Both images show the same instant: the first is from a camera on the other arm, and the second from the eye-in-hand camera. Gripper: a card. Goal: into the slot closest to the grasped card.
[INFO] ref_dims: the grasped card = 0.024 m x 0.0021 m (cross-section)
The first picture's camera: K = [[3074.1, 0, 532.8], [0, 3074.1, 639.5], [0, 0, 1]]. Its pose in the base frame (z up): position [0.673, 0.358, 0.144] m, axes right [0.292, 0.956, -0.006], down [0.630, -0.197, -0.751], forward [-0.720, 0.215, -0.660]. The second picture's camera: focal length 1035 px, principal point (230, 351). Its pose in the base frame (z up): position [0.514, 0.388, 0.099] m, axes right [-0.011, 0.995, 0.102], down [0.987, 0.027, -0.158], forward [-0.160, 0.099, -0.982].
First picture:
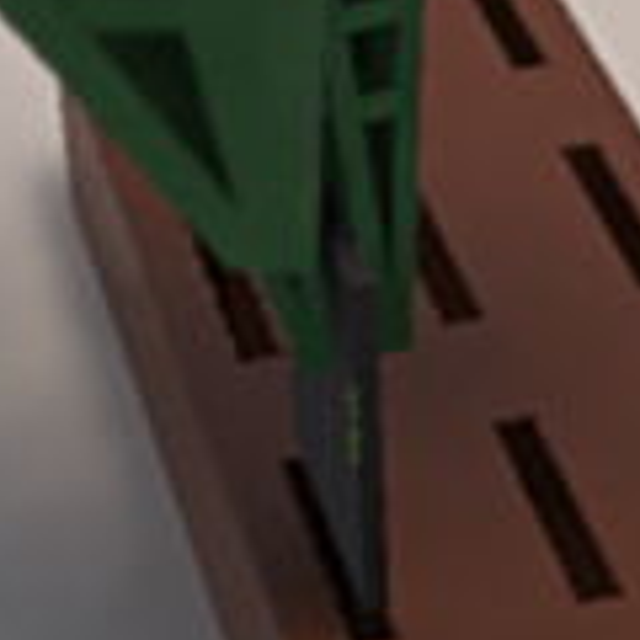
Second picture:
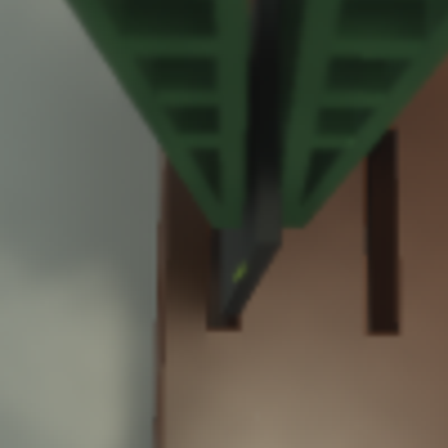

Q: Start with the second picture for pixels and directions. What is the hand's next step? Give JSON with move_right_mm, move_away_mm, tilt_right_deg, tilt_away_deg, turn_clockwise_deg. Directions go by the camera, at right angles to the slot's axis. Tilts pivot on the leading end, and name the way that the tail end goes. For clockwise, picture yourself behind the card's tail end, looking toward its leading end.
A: {"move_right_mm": -0.4, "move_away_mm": -0.3, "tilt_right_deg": 0, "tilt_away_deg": 0, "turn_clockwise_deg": 0}
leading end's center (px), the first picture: (341, 520)
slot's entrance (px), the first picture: (338, 546)
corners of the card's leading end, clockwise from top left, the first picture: (295, 438), (318, 433), (391, 608), (365, 613)
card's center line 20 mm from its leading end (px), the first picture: (329, 323)
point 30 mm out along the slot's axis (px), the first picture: (319, 247)
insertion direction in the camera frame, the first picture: [0.01, 0.75, 0.66]
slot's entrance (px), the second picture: (225, 223)
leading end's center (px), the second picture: (231, 215)
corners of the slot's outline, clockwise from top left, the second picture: (211, 119), (241, 121), (240, 329), (208, 328)
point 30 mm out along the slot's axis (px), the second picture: (257, 130)
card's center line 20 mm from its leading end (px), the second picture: (252, 156)
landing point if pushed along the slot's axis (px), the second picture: (229, 221)
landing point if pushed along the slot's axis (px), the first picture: (343, 544)
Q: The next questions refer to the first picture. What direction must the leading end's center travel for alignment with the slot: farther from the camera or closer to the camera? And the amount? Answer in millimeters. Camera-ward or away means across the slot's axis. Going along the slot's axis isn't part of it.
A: 0.3 mm closer
